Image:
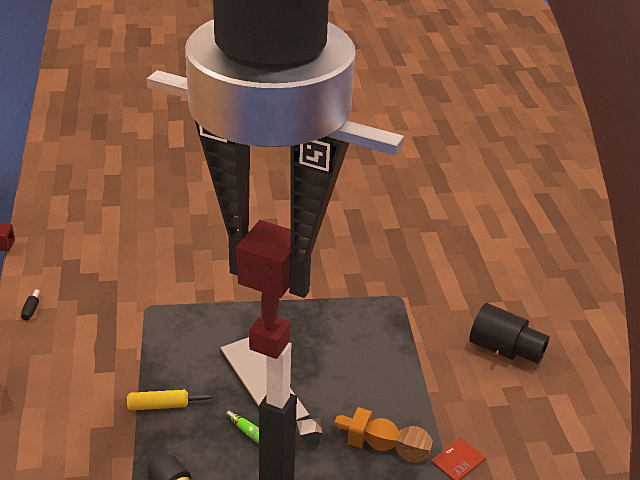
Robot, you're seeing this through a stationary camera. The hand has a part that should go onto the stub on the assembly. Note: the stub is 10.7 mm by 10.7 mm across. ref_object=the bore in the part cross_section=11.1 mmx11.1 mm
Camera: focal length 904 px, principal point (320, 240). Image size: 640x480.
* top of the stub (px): (279, 346)
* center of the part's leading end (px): (269, 344)
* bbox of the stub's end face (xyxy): [266, 337, 291, 355]
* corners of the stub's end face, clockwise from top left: (274, 337), (291, 343), (283, 355), (266, 349)
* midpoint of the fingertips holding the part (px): (269, 282)
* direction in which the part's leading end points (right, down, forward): [-0.04, 0.79, 0.62]
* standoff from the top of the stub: 1.7 mm
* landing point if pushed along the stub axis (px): (269, 346)
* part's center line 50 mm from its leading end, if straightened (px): (270, 278)
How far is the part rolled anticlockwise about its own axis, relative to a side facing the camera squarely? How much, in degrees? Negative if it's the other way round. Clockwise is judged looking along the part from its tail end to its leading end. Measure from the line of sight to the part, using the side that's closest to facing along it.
-27
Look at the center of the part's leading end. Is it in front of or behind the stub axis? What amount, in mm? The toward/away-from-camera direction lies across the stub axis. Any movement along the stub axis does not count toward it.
in front, 0.5 mm
